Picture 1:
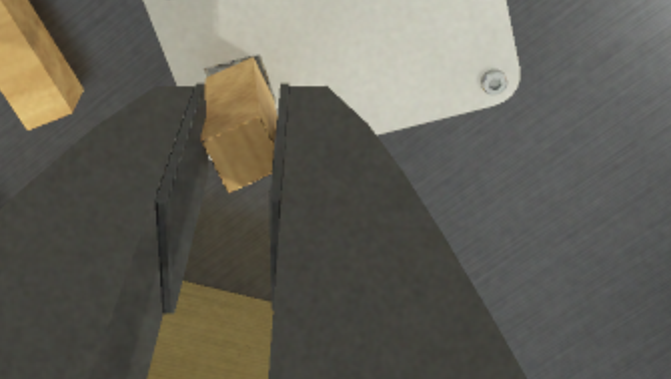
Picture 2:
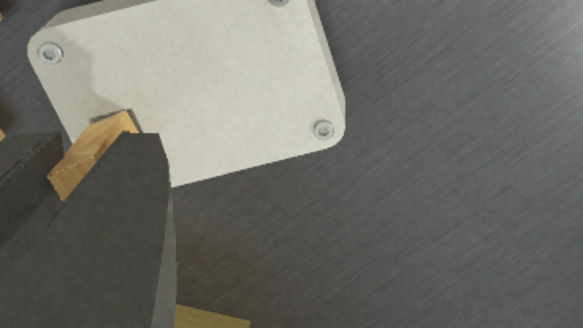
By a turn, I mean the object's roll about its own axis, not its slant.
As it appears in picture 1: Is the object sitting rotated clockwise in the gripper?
No
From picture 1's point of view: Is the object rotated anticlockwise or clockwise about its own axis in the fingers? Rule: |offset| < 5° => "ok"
Anticlockwise
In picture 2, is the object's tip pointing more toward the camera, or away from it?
Away
